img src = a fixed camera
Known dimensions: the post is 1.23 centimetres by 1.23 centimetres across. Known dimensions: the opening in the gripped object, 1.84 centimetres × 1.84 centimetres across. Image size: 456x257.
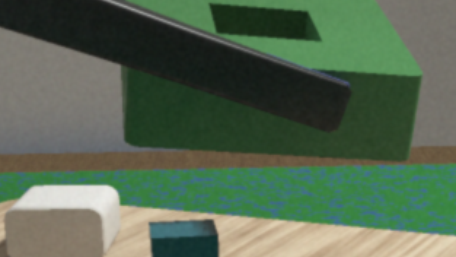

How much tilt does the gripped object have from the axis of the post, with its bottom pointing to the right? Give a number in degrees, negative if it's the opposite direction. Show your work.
Bottom at (256, 104)
10 mm back along its center line: (261, 51)
If it were straight, that would be at (254, 48)
The difference has a component of 6.2 px to the right
At about 5.54 px/mm, that's 6.2 / 5.54 = 1.1 mm
Its top leans asin(1.1 / 10) = 6° that way, so its bottom points to the left
=> -6
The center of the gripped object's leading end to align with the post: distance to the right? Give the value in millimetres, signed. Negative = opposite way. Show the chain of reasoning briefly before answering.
Bottom at (256, 104), post at (183, 228)
Gap along the axis ≈ 22.8 mm
Pushed straight on, it lands at (259, 225)
Its miss has a component of 76.4 px to the right
Scale that way ≈ 5.34 px/mm
Offset = 76.4 / 5.34 = 14.3 mm
=> -14.3
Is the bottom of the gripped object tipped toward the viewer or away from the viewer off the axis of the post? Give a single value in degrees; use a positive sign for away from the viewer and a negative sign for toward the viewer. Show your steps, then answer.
Bottom at (256, 104)
10 mm back along its center line: (261, 51)
If it were straight, that would be at (254, 48)
The difference has a component of 1.3 px toward the viewer
At about 0.67 px/mm, that's 1.3 / 0.67 = 1.9 mm
Its top leans asin(1.9 / 10) = 11° that way, so its bottom points away from the viewer
=> 11
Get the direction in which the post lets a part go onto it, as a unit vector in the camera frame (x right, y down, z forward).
[0.00, 0.95, 0.31]
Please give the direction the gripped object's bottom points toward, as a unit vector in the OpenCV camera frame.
[-0.13, 0.87, 0.47]
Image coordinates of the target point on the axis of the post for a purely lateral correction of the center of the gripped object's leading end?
(177, 106)
